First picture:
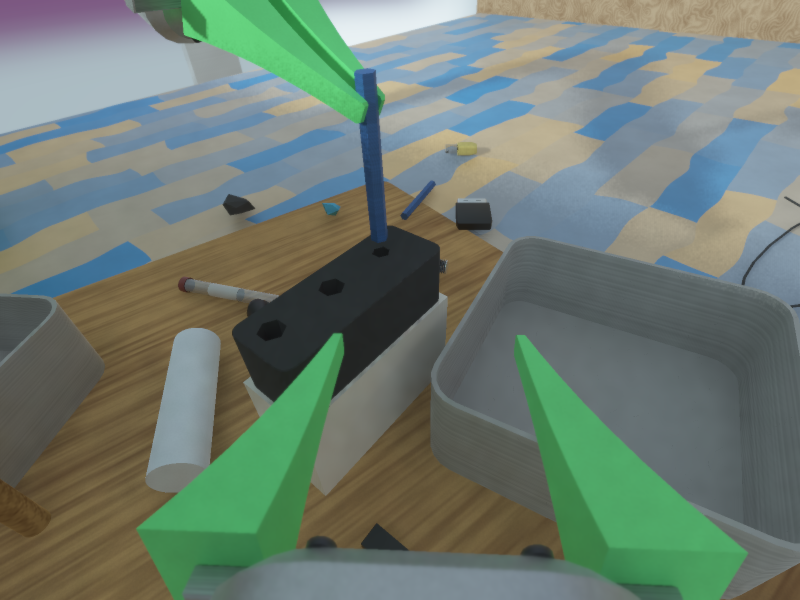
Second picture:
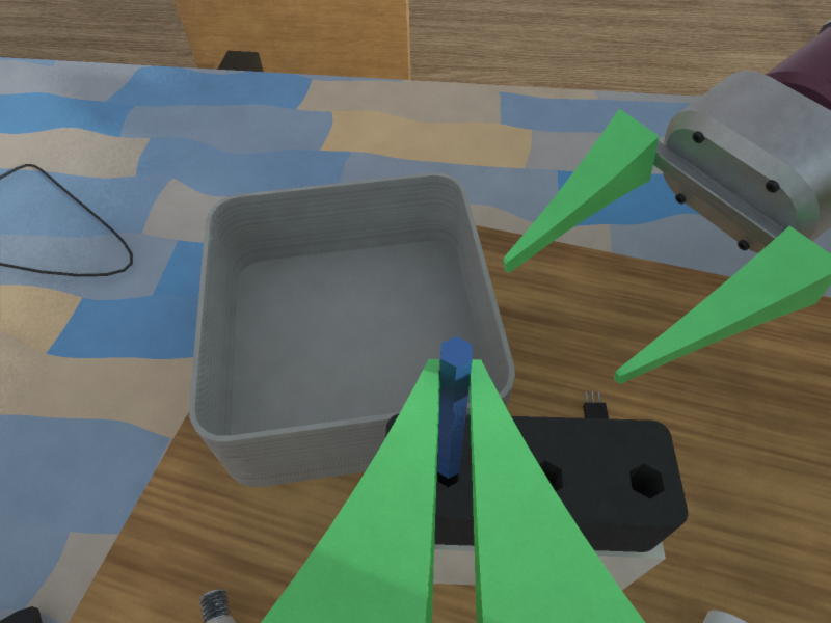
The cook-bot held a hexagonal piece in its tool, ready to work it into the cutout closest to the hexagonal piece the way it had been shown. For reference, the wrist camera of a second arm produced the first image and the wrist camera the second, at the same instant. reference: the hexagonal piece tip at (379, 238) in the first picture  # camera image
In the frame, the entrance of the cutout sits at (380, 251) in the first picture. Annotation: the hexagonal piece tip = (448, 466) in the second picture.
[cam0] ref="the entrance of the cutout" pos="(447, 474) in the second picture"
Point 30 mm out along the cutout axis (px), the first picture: (376, 197)
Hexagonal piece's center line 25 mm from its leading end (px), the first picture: (375, 191)
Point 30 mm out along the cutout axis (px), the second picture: (450, 439)
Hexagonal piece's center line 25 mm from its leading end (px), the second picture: (450, 435)
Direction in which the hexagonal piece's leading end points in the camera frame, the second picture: [0.02, 0.58, 0.82]
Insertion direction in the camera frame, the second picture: [0.02, 0.58, 0.82]
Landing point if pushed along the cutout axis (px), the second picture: (447, 474)
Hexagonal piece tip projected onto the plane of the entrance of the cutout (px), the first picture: (380, 251)
